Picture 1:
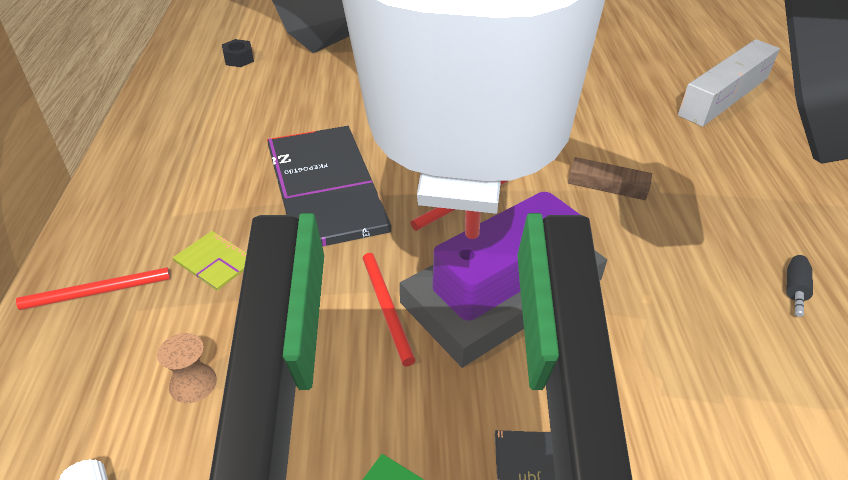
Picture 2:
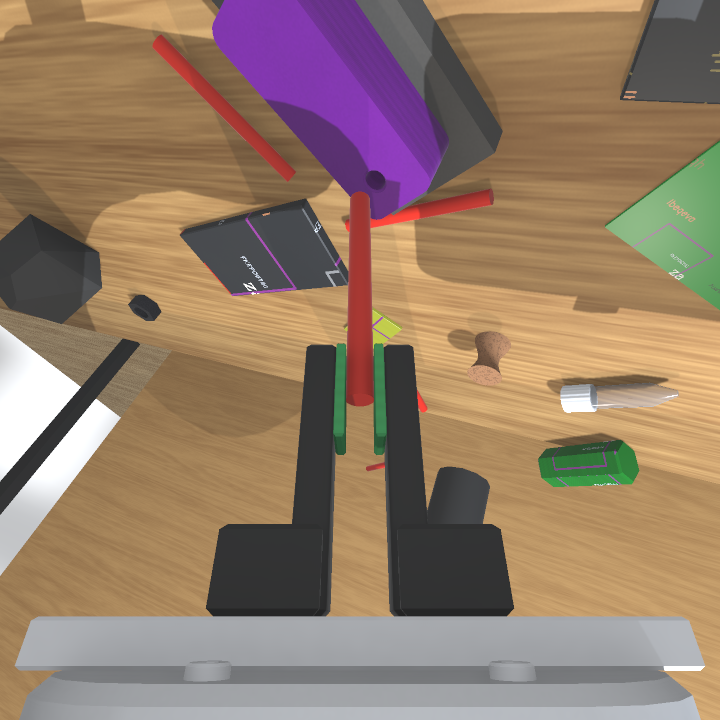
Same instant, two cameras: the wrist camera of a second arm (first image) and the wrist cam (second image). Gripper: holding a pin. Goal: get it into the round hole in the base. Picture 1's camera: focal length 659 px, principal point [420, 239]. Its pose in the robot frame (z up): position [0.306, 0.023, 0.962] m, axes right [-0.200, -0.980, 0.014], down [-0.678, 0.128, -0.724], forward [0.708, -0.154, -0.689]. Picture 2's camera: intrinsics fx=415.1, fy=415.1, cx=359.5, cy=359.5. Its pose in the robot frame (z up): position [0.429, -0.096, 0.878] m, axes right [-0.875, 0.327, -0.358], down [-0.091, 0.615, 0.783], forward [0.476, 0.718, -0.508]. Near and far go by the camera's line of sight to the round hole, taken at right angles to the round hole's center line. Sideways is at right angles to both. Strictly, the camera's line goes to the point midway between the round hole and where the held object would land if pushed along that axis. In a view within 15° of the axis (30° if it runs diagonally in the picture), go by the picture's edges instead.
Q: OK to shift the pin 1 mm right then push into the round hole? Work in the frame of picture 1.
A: Not yet. That move goes the wrong way. Swing the pin's back end 21 deg away from the camera, pivoting on its tip. Move the pin 1 mm left. Then slide it straight in.
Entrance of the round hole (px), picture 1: [467, 253]
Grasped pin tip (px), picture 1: [472, 232]
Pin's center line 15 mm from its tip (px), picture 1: [472, 215]
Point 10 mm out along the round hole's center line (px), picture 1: [468, 235]
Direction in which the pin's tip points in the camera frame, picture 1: [0.05, 0.43, 0.90]
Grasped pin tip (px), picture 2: [360, 200]
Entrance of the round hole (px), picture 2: [374, 181]
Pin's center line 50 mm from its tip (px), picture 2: [360, 343]
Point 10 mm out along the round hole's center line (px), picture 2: [363, 200]
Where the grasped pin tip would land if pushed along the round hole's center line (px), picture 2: [374, 177]
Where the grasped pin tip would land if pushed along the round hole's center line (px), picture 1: [470, 253]
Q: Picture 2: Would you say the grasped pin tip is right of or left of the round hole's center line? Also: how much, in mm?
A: Left, 1 mm
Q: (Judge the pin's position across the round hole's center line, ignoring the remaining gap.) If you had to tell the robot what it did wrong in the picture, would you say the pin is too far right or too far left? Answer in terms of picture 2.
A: I'd say it's too far left.
